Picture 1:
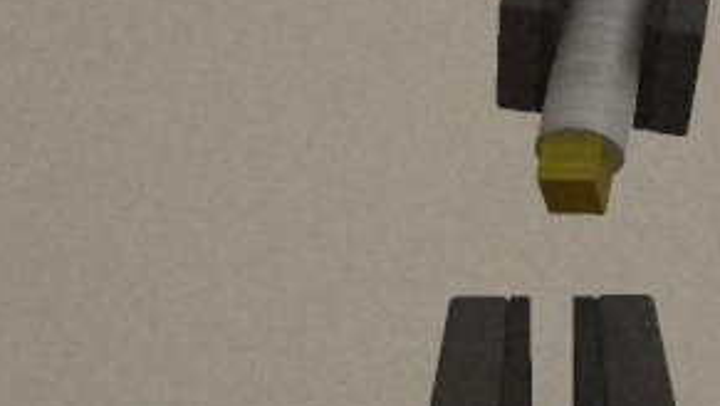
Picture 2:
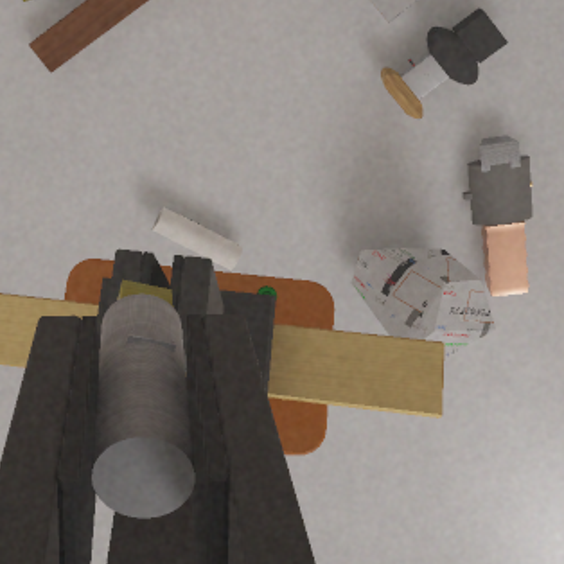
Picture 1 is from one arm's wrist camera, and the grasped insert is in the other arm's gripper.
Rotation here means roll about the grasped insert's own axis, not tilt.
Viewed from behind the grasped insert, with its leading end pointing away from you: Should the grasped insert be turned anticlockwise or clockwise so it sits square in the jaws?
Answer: anticlockwise

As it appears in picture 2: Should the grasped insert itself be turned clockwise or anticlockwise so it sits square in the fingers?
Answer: anticlockwise

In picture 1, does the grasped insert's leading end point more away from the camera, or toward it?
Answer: toward

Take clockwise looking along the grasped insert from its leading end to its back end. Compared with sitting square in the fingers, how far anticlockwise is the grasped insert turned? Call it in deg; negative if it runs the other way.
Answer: 14
